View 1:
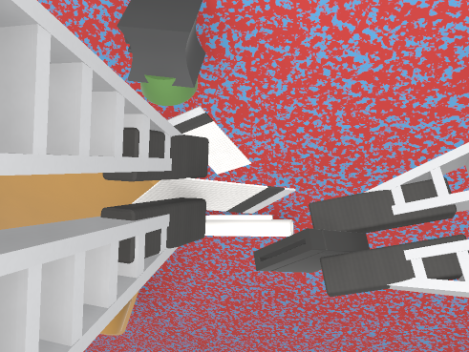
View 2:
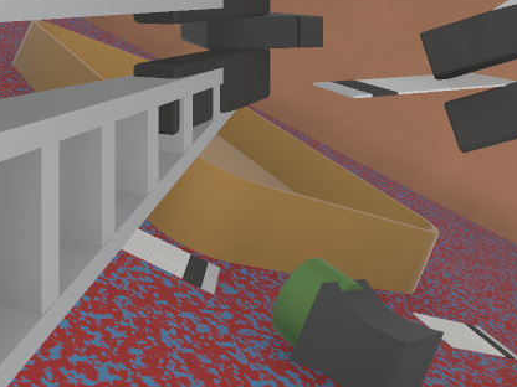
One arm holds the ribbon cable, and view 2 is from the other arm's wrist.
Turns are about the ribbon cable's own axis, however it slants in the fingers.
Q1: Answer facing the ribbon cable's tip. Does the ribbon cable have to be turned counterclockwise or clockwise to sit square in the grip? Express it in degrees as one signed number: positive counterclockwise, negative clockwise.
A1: 25
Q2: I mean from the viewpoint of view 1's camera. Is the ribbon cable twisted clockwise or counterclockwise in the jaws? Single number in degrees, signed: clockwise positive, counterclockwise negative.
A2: -25
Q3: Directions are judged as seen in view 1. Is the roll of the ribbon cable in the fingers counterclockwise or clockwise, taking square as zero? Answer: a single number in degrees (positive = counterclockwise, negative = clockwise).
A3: 25
